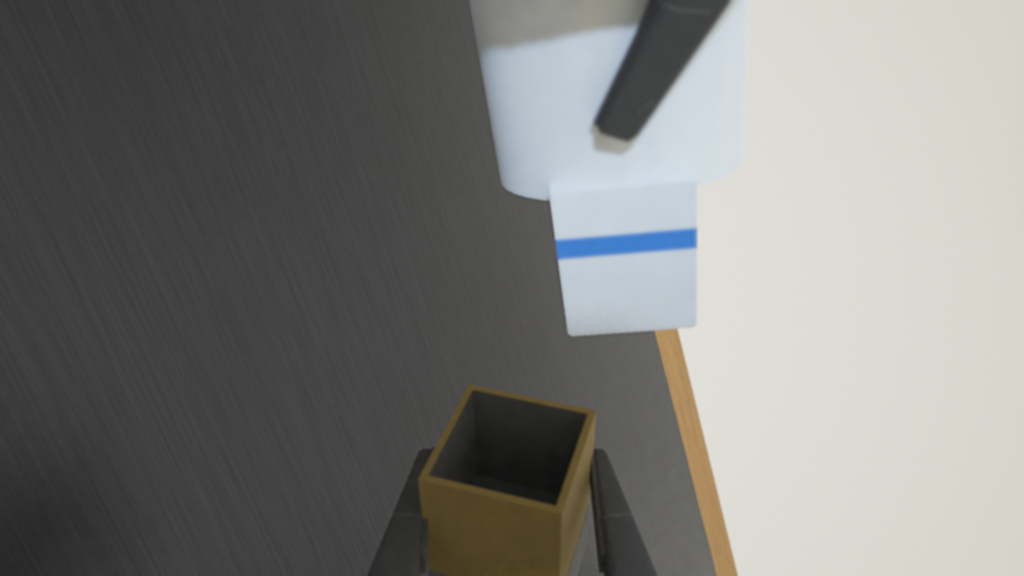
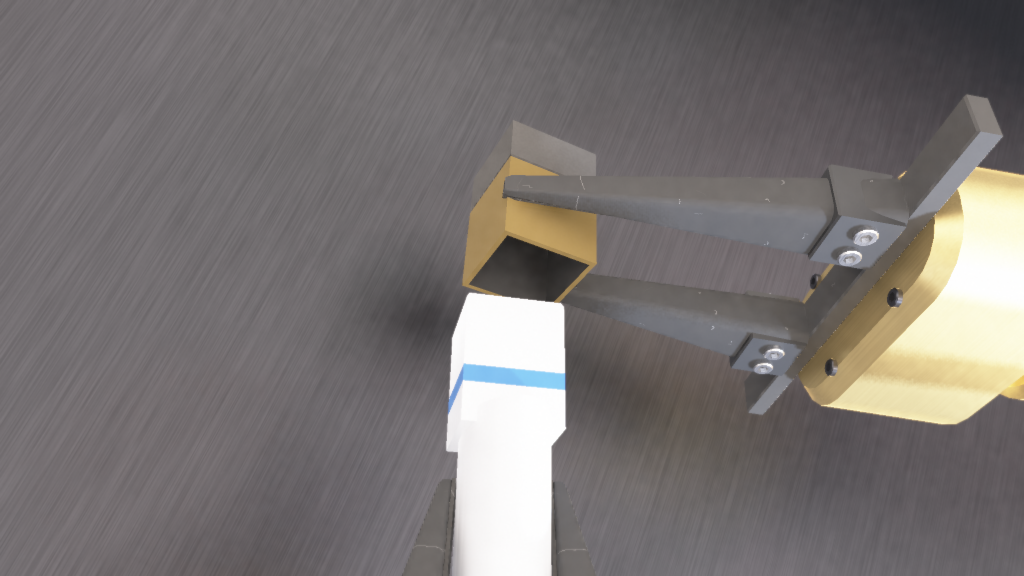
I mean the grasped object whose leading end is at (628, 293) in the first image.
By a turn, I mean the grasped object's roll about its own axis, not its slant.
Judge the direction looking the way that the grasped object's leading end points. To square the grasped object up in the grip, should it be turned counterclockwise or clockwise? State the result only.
counterclockwise

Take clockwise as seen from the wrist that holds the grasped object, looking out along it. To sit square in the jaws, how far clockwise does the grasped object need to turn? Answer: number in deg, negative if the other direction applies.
-11

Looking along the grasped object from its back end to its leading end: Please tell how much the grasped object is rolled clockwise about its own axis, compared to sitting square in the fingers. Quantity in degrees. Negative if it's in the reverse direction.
11

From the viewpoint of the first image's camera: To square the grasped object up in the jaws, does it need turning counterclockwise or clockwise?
counterclockwise
